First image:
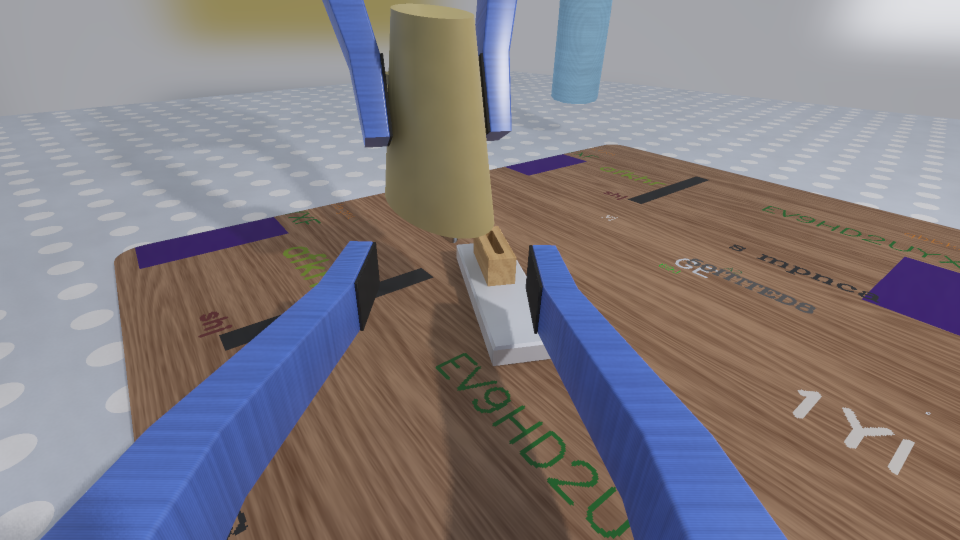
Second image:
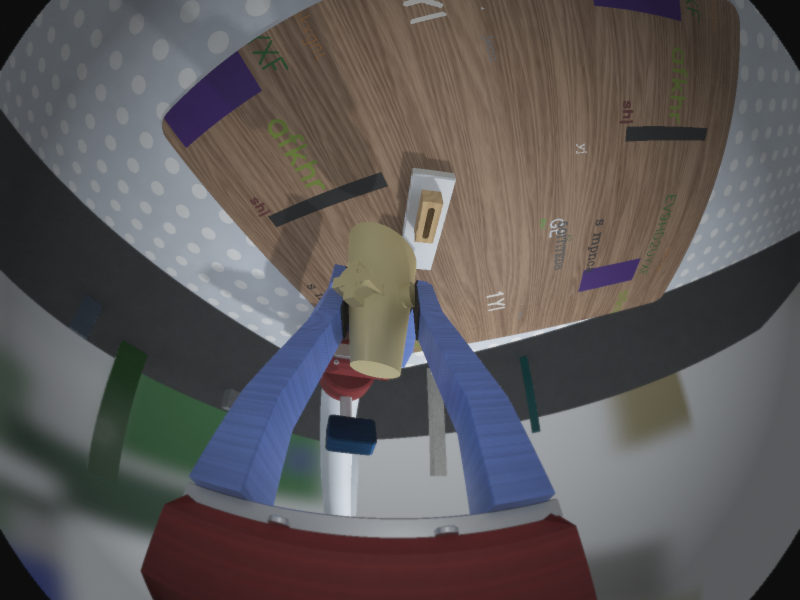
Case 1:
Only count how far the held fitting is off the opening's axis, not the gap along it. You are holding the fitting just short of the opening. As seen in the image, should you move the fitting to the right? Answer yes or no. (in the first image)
Yes
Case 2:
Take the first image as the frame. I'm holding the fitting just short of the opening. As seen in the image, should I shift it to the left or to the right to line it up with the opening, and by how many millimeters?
To the right, 24 mm
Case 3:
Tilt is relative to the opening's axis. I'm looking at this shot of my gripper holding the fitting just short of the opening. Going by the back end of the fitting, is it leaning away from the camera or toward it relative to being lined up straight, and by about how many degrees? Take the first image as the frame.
Toward the camera, 8°
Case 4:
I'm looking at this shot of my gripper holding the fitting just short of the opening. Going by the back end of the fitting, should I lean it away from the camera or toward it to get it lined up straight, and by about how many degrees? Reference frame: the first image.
Away from the camera, 8°
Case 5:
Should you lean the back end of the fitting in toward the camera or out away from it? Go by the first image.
away
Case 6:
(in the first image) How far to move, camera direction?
11 mm away from the camera.
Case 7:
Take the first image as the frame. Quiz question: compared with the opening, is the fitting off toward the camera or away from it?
Toward it
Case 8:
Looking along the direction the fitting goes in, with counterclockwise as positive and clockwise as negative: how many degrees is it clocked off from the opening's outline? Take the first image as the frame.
29°
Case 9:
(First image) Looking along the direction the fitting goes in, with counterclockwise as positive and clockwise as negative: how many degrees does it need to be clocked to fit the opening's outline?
-29°
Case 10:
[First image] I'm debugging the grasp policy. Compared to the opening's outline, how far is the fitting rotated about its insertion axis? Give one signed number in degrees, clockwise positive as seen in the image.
-29°
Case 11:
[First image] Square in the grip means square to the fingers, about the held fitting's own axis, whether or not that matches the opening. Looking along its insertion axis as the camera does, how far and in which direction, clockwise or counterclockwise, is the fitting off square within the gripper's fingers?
It's 24° counterclockwise off square in the fingers.
